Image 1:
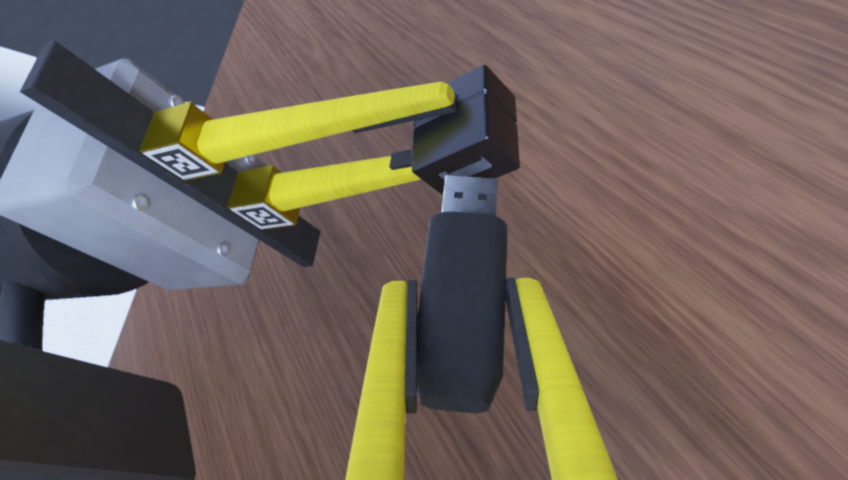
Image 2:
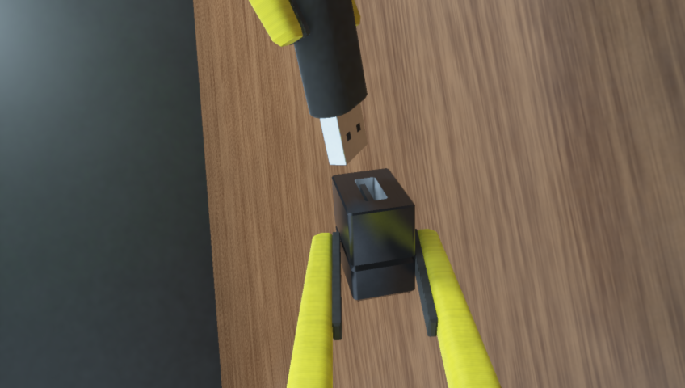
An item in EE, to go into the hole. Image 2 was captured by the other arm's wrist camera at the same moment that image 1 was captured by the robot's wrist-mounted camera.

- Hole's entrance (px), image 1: [465, 170]
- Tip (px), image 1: [471, 182]
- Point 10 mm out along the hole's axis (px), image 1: [465, 205]
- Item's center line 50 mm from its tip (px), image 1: [455, 393]
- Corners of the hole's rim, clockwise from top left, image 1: [437, 174], [481, 155], [493, 166], [450, 184]
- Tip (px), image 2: [349, 154]
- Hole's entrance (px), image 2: [370, 188]
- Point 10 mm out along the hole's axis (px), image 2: [368, 148]
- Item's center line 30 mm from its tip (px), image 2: [323, 22]
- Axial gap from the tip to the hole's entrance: 7.5 mm
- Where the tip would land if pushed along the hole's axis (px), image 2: [351, 183]
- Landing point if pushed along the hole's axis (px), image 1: [471, 156]
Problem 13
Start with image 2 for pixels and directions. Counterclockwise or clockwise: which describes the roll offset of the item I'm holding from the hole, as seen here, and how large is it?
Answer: Clockwise, 37°.
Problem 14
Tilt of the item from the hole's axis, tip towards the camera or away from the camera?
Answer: Away
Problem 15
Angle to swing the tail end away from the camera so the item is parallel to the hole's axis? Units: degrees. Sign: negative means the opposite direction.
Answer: 2
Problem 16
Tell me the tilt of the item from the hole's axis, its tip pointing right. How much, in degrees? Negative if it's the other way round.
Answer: 7
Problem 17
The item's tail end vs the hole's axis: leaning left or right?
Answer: Left
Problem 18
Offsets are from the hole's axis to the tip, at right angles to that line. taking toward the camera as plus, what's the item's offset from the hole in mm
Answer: -3.4 mm
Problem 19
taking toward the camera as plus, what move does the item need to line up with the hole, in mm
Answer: +3.4 mm
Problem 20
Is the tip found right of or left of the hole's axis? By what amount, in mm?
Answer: Left, 4.5 mm
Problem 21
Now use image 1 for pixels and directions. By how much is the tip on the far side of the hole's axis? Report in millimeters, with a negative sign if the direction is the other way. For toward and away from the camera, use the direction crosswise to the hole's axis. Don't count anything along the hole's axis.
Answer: -5.4
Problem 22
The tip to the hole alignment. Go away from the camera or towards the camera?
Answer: Away
